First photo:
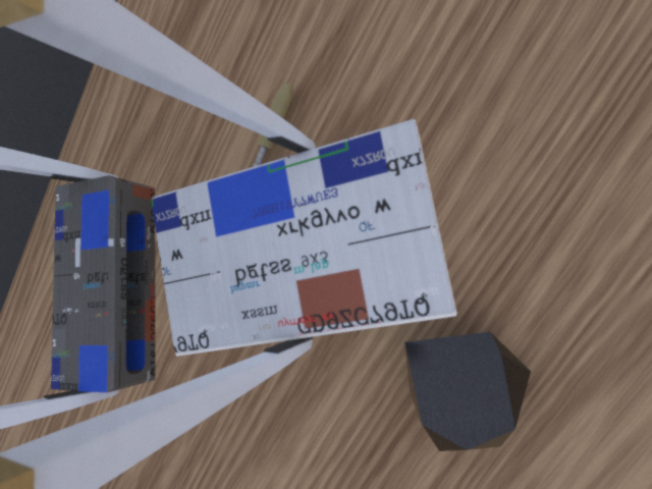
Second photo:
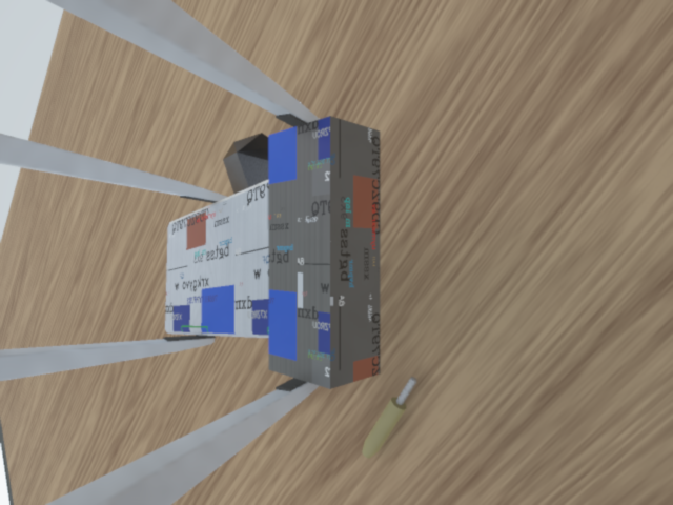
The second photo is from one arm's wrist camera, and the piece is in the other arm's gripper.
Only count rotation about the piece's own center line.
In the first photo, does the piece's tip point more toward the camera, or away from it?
Away

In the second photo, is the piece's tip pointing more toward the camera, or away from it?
Toward

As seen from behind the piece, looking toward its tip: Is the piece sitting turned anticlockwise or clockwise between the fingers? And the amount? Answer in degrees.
1 degree clockwise
